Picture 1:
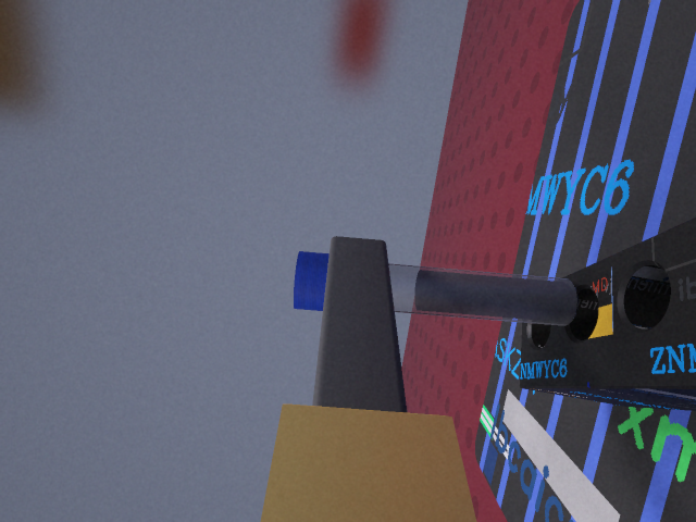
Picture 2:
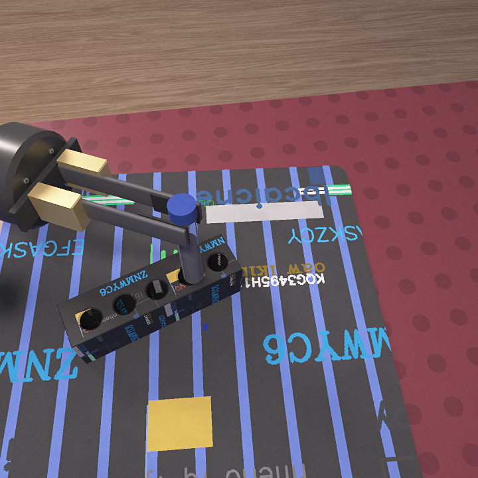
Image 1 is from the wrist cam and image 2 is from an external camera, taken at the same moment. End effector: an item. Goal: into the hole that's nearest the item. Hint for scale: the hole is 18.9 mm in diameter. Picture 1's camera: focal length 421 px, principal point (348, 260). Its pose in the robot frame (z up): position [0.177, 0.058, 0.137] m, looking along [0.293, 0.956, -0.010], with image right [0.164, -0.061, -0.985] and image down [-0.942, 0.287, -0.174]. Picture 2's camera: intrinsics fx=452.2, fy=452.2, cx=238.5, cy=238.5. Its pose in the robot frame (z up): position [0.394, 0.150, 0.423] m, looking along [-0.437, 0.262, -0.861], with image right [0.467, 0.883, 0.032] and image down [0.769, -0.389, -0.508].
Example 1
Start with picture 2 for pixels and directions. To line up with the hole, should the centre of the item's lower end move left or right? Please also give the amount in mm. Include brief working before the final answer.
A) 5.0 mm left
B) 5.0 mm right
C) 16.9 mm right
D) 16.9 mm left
Tip at (193, 275), hole at (188, 275)
Gap along the axis ≈ 3.1 mm
Pushed straight in, it lands at (193, 277)
Its miss has a component of 5.5 px right
Scale that way ≈ 1.1 px/mm
Offset = 5.5 / 1.1 = 5.0 mm
Final answer: A

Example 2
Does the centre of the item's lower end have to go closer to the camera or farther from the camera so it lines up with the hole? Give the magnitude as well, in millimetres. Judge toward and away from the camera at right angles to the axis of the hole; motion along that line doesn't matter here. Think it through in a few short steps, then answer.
Picture 2: tip at (193, 275), hole at (188, 275)
Picture 1: tip at (566, 302), hole at (580, 313)
Let g be the gap along the axis, d the offset away from picture 2's camera, and s the offset to the right in picture 2
s ≈ 4.9 mm
In picture 2 it looks -1.4 mm out along the axis: 0.44 g + 0.9 d - 0.01 s = -1.4
In picture 1 it looks 5.1 mm out along the axis: 0.87 g + 0.02 d + 0.5 s = 5.1
Solving: g = 3.1 mm, d = -3.0 mm
Final answer: Farther, 3.0 mm

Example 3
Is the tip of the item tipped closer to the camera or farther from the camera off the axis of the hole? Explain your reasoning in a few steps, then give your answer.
If it were straight, the item would be seen about 26° from end-on
It's seen about 31° from end-on
Its back end leans 31 - 26 = 5° farther from the camera, so its tip points closer to the camera
Final answer: Closer

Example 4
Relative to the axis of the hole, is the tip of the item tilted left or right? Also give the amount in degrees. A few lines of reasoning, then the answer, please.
Tip at (193, 275)
50 mm back along its center line: (188, 244)
If it were straight, that would be at (190, 248)
The difference has a component of 1.3 px left
At about 1.24 px/mm, that's 1.3 / 1.24 = 1.0 mm
Its back end leans asin(1.0 / 50) = 1° that way, so its tip points right
Final answer: Right, 1 degree

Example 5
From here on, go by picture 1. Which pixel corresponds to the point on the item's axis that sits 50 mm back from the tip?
(434, 291)

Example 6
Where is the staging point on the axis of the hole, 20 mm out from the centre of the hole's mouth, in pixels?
(526, 304)

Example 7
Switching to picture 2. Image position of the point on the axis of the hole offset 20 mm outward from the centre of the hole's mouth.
(186, 265)

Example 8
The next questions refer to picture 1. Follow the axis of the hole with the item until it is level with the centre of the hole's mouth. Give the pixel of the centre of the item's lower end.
(574, 303)
